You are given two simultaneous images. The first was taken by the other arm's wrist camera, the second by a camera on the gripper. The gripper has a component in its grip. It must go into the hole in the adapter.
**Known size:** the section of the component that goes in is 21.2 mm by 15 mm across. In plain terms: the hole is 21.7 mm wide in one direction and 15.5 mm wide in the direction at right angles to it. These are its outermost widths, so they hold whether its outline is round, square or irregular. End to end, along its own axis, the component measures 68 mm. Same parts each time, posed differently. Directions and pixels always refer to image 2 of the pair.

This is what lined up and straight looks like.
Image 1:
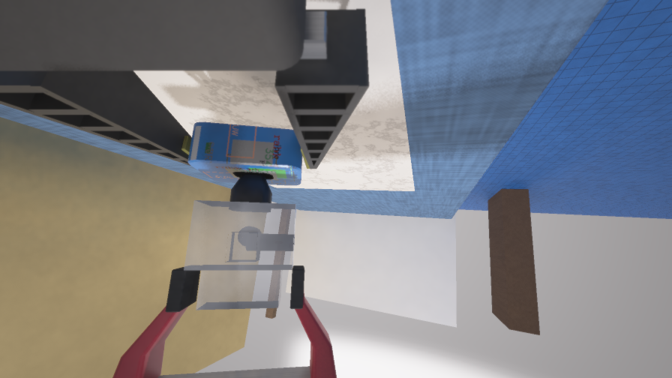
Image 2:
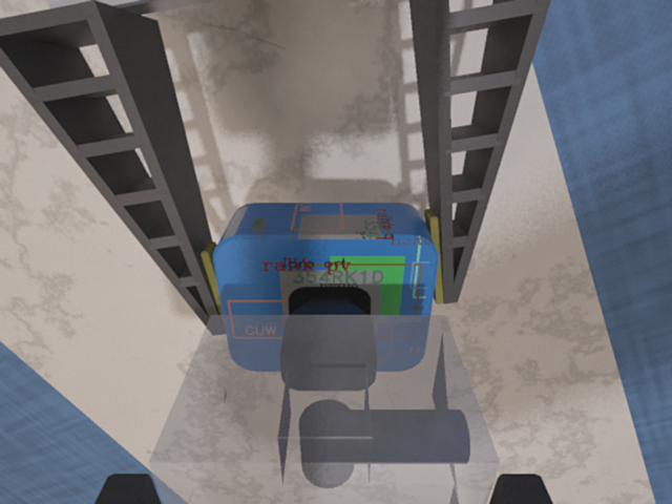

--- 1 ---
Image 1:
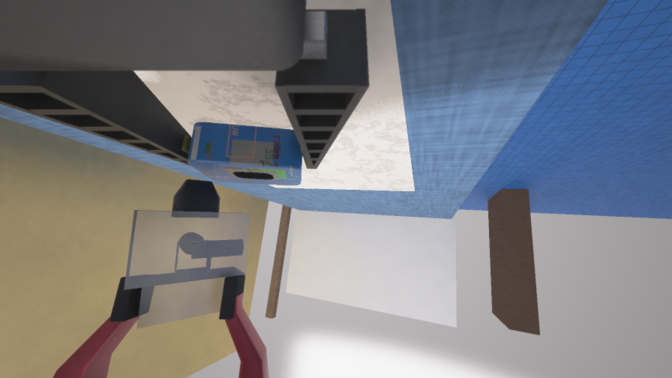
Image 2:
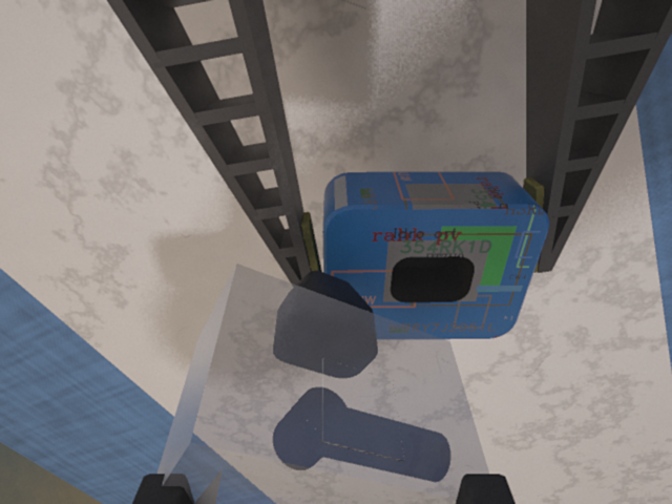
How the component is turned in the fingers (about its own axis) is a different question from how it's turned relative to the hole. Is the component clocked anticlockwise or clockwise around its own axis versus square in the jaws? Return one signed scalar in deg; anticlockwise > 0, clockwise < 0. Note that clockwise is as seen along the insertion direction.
-29
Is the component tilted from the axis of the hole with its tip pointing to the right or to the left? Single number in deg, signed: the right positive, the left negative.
0
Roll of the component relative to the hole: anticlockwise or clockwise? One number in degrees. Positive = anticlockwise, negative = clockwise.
-28
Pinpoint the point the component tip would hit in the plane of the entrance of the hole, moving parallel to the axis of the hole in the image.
(325, 275)
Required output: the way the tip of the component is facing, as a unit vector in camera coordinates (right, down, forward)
[-0.02, -0.63, 0.78]

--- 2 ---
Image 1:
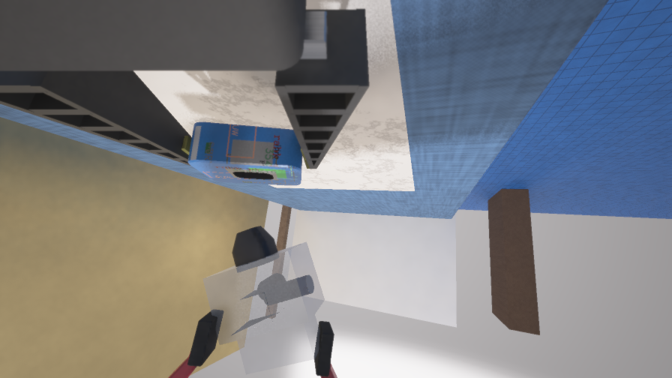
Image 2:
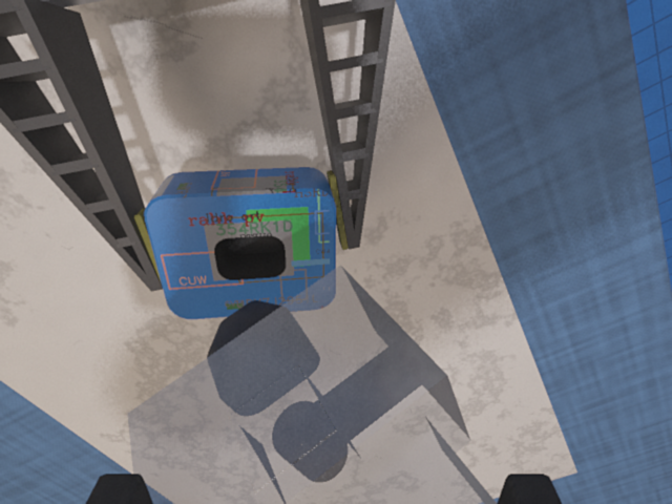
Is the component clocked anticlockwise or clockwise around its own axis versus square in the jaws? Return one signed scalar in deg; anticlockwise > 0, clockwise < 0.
+23
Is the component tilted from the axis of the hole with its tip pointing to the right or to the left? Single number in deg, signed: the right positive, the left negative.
-20
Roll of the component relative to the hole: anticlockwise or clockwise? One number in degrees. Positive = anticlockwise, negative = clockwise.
+24
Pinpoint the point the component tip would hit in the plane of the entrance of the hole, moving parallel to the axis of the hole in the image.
(251, 258)
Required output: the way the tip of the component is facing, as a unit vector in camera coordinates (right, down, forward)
[-0.46, -0.46, 0.75]

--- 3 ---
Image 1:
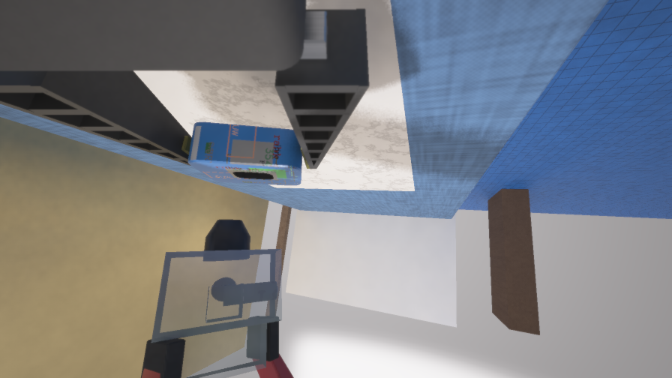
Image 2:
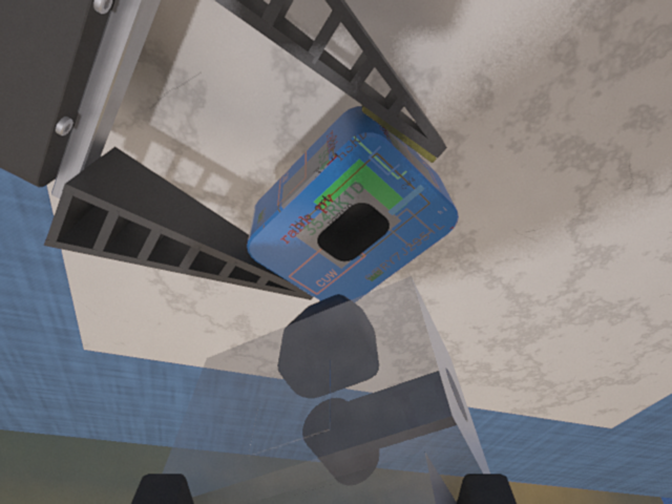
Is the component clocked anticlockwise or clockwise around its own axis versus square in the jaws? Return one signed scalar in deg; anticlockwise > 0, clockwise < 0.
+27
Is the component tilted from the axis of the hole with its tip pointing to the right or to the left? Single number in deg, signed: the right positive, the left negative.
+2
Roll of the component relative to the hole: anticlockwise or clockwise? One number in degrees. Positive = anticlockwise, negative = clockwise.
-19
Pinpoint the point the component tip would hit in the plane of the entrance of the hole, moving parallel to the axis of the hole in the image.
(326, 249)
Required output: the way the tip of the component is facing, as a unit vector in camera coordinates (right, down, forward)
[0.00, -0.49, 0.87]
